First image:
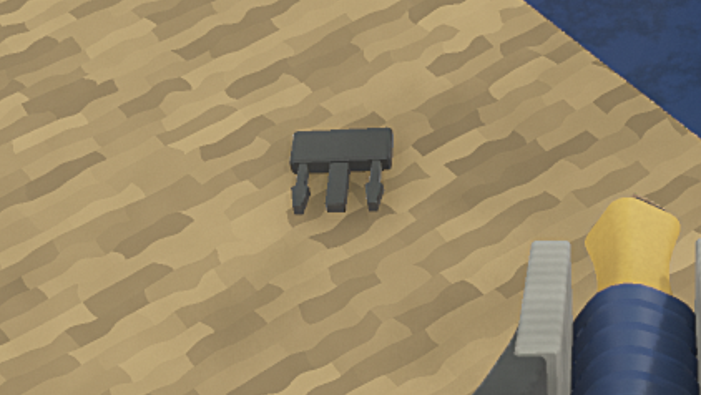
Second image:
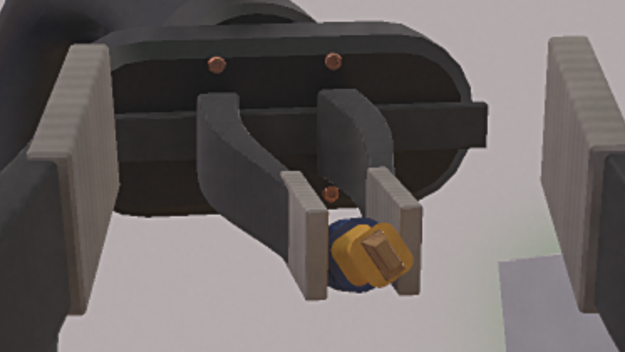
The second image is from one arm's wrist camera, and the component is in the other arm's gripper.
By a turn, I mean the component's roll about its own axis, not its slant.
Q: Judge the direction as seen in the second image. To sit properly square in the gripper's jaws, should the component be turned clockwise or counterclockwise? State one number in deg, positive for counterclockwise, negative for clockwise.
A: -31
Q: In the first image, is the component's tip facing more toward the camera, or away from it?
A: away
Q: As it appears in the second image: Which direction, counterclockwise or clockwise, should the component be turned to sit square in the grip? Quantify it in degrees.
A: clockwise, 31°
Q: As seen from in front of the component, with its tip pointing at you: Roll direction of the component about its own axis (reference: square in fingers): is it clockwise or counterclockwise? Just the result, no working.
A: counterclockwise
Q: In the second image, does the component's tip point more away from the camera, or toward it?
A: toward
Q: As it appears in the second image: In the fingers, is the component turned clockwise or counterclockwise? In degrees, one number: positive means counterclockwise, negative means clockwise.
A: +31
